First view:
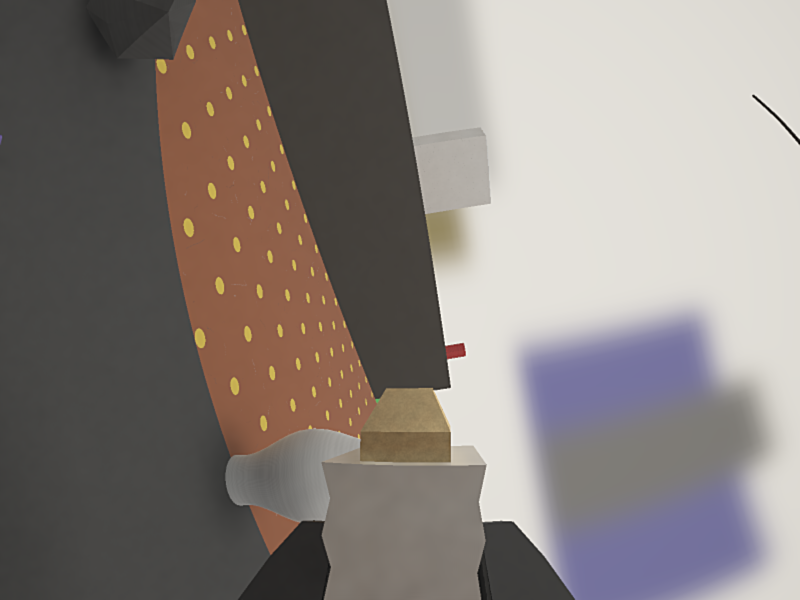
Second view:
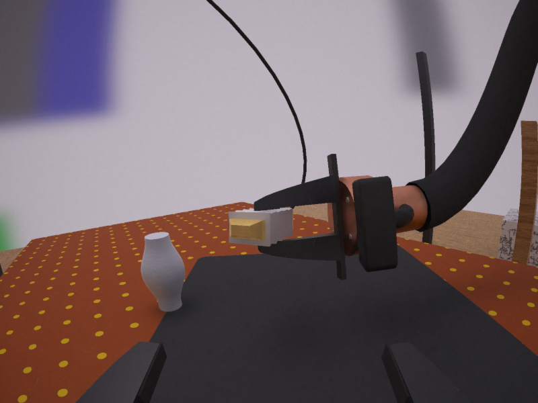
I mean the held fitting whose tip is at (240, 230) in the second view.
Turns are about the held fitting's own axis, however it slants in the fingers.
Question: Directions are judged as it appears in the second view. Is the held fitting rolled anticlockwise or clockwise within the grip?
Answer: clockwise

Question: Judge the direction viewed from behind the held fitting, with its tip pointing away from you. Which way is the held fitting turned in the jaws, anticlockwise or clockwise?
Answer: anticlockwise

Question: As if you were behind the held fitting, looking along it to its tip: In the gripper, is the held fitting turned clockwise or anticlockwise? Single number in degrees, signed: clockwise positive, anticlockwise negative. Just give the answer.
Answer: -6
